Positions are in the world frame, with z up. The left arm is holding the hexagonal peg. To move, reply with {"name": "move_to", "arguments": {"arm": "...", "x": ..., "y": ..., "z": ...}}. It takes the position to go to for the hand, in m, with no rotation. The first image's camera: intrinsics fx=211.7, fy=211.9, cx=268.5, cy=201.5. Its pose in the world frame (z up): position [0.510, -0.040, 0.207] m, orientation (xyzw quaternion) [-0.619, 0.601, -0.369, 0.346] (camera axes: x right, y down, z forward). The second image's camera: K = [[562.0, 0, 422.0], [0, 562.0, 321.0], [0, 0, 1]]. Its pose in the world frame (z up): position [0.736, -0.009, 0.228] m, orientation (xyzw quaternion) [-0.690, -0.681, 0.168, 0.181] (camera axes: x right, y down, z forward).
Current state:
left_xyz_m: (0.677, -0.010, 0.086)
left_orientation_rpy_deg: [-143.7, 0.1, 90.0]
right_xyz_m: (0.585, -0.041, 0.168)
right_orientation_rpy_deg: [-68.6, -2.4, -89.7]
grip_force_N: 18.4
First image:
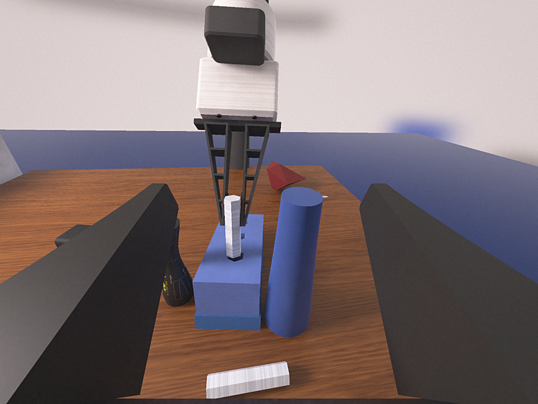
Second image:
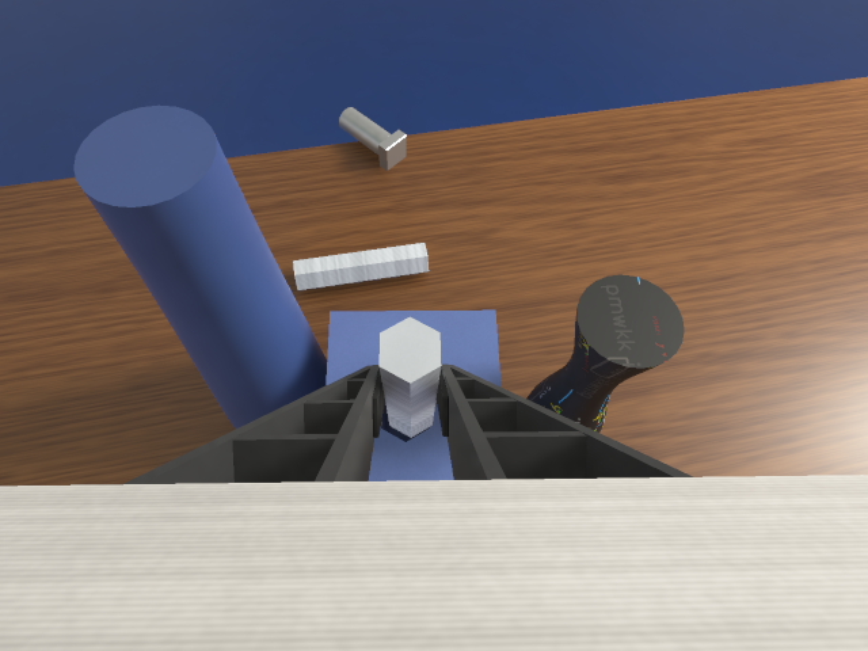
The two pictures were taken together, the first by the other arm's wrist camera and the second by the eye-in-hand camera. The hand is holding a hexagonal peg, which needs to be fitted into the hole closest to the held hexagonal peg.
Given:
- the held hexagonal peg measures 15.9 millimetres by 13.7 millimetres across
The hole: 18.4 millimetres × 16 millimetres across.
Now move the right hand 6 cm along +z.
{"name": "move_to", "arguments": {"arm": "right", "x": 0.585, "y": -0.041, "z": 0.228}}
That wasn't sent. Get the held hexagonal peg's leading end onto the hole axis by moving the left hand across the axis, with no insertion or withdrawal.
{"name": "move_to", "arguments": {"arm": "left", "x": 0.677, "y": -0.012, "z": 0.086}}
